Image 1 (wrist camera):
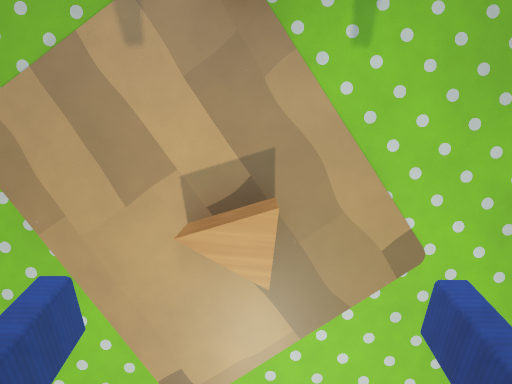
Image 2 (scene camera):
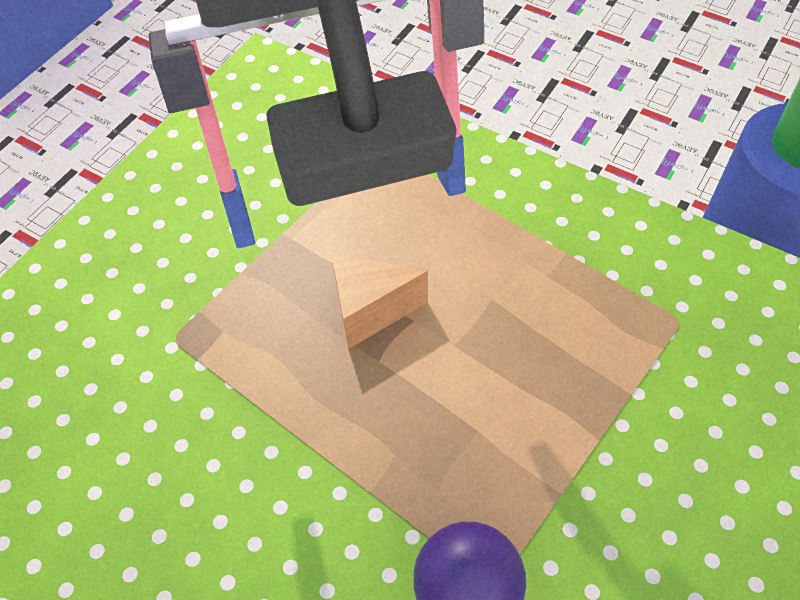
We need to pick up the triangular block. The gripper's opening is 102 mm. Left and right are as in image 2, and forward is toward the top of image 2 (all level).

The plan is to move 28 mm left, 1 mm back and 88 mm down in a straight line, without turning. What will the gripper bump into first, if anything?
The triangular block
